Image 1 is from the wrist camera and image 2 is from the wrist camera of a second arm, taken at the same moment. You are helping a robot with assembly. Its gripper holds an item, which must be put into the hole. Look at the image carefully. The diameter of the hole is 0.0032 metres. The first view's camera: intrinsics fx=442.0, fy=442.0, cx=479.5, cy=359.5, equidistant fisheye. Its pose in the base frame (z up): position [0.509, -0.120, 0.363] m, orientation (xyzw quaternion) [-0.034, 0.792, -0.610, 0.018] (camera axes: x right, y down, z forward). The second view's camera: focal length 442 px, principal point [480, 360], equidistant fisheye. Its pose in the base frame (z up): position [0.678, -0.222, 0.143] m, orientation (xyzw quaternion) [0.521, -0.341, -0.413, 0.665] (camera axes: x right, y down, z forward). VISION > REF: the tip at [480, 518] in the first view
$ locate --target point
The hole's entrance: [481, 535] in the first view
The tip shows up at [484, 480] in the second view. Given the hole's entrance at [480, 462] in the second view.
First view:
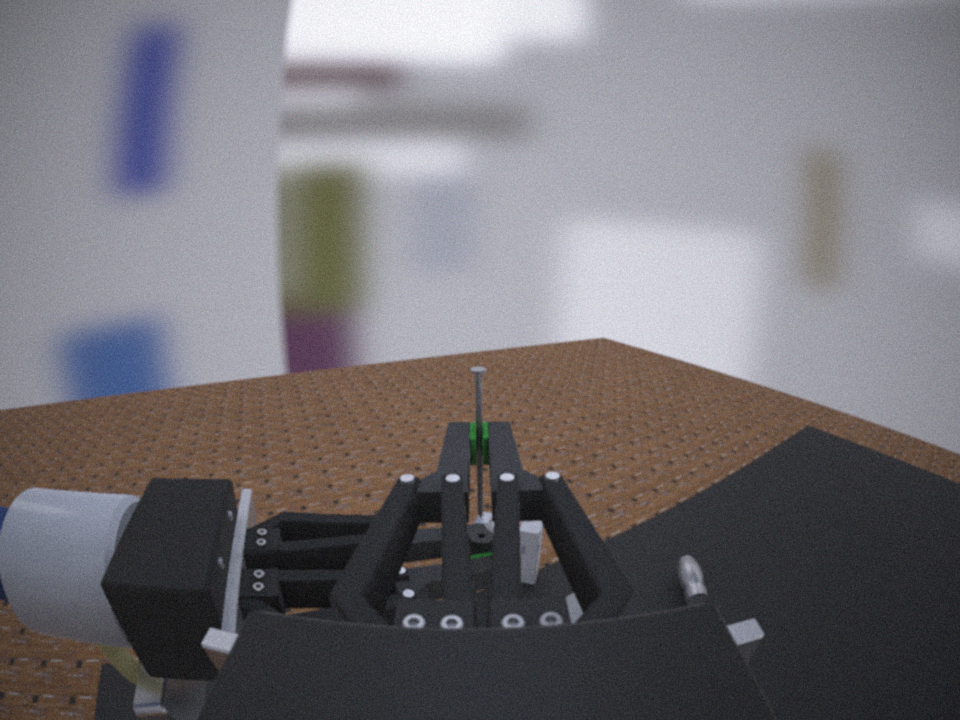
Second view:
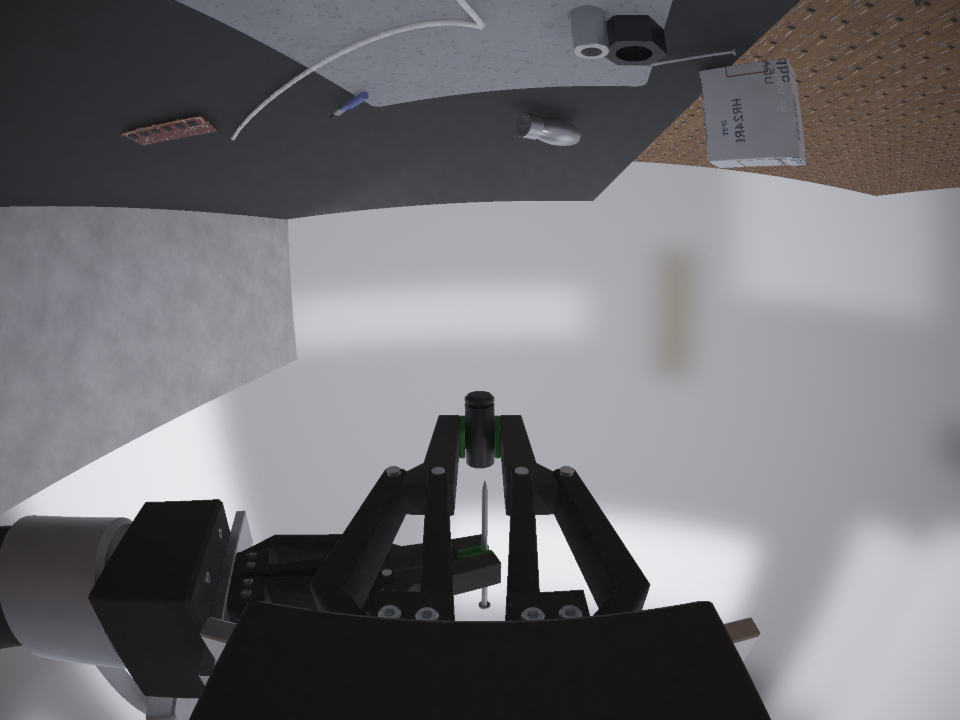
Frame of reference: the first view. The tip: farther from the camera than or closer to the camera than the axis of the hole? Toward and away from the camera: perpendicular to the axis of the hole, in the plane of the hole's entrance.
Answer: Farther
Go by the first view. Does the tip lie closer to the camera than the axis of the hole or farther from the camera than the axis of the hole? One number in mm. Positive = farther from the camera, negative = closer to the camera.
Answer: 1.8
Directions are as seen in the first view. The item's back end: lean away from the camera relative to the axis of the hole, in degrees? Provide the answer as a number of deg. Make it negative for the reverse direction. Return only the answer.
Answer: -1
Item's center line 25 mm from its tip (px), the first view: [479, 474]
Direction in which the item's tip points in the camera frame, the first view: [0.01, 0.96, 0.29]
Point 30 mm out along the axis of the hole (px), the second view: [481, 519]
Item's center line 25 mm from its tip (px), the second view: [484, 527]
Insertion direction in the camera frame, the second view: [-0.01, -0.97, -0.22]
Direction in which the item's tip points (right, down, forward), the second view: [0.00, -0.98, -0.19]
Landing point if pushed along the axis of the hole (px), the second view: [484, 462]
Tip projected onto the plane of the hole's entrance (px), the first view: [480, 533]
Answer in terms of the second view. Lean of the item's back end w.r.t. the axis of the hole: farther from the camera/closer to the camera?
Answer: Closer
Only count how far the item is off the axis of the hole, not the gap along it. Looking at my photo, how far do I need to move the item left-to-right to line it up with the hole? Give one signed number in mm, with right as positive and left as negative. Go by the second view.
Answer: -1.8 mm
